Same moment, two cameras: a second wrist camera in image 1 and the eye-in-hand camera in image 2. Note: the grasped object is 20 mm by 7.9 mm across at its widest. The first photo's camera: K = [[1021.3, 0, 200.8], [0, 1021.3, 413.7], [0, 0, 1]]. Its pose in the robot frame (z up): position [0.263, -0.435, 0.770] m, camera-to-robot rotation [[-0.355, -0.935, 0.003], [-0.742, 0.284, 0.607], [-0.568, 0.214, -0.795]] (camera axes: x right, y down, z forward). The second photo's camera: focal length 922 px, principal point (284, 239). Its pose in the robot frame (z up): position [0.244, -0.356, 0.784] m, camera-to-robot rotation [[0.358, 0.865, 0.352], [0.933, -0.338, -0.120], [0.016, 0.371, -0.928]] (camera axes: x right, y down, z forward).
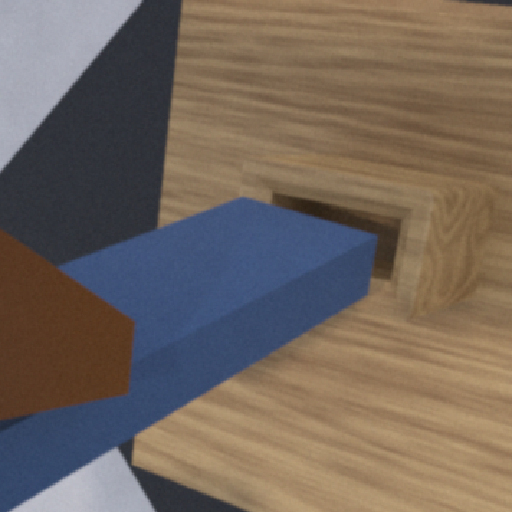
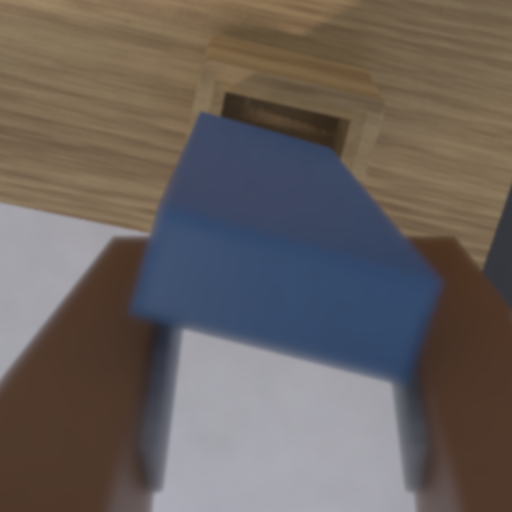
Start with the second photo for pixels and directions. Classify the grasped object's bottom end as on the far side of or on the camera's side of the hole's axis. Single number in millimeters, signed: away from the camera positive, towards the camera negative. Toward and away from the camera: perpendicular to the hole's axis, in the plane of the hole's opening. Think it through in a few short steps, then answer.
The second photo: tip at (258, 154), hole at (282, 134)
The first photo: tip at (307, 243), hole at (323, 236)
Let g be the gap along the axis, d the offset away from the second photo's camera, and s the offset to the right in the second photo
s ≈ -3.7 mm
In the second photo it looks 2.8 mm out along the axis: 0.26 g + 0.96 d + 0.05 s = 2.8
In the first photo it looks 2.2 mm out along the axis: 0.47 g - 0.09 d + 0.88 s = 2.2
Solving: g = 11.6 mm, d = 0.0 mm
Answer: 0.0
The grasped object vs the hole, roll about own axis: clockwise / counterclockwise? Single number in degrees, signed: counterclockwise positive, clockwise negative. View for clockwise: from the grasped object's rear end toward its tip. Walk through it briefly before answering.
Across its tip, its midline runs from (198, 137) to (318, 171)
Matched to the hole, that would run from (197, 141) to (318, 168)
So it's rolled about 3° clockwise
Answer: -3
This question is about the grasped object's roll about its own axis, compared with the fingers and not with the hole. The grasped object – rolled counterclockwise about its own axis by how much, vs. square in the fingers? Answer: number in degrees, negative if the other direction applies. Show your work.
Across its tip, its midline runs from (198, 137) to (318, 171)
Square in the fingers, that would run from (196, 155) to (320, 154)
So it's rolled about 16° clockwise
Answer: -16
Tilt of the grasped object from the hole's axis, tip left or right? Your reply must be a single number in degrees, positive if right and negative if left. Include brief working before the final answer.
Tip at (258, 154)
50 mm back along its center line: (271, 221)
If it were straight, that would be at (253, 299)
The difference has a component of 19.1 px right
At about 10.28 px/mm, that's 19.1 / 10.28 = 1.9 mm
Its rear end leans asin(1.9 / 50) = 2° that way, so its tip points left
Answer: -2
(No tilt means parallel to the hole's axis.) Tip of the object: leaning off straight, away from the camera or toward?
Away
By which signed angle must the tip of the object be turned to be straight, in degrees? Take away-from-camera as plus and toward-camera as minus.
-9°
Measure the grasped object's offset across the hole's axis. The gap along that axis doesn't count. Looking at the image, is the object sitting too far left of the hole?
Yes
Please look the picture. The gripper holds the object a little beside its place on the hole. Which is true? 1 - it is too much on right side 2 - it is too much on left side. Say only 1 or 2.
2
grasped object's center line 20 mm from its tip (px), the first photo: (219, 284)
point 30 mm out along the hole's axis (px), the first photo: (202, 255)
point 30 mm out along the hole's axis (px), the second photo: (286, 195)
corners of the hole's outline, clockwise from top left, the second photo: (224, 94), (352, 123), (338, 173), (213, 146)
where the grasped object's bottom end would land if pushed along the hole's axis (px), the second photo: (259, 134)
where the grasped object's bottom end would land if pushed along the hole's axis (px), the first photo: (347, 236)
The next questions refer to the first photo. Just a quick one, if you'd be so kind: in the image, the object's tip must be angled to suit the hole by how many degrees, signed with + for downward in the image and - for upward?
+9°
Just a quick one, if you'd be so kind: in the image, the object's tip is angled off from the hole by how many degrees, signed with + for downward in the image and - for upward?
-9°
